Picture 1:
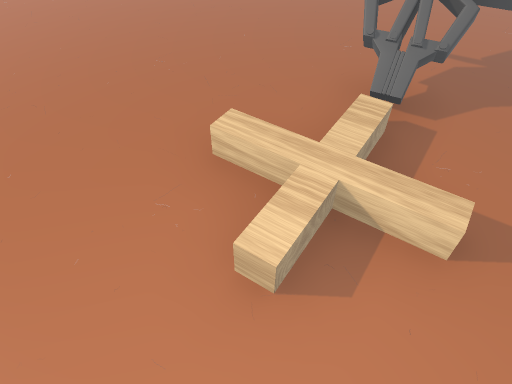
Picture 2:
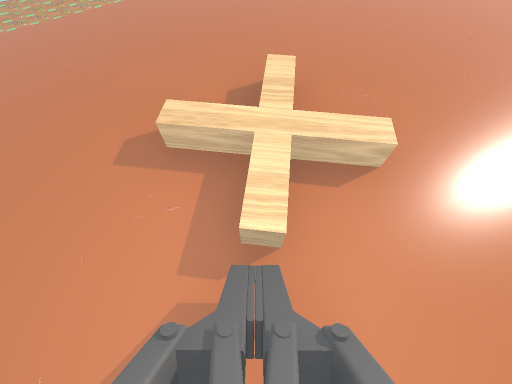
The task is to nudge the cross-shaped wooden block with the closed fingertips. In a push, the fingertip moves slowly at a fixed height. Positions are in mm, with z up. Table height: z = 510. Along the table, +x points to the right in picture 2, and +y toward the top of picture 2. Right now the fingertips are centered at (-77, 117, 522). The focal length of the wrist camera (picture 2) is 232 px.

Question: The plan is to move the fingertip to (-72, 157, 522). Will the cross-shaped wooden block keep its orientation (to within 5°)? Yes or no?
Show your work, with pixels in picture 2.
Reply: The push goes from (255, 280) to (264, 198).
In picture 2, it goes mostly up.
The center of mass is at (273, 133).
The push's line passes through the center of mass.
Pushing up, through the center of mass, slides it with almost no turn.
Answer: Yes

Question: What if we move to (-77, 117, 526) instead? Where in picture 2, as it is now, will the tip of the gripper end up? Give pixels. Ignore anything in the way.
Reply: (255, 278)

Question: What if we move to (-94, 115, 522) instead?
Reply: (214, 286)

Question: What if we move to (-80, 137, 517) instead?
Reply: (249, 238)

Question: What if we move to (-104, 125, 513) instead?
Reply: (199, 266)

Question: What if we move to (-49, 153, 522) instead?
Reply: (310, 205)
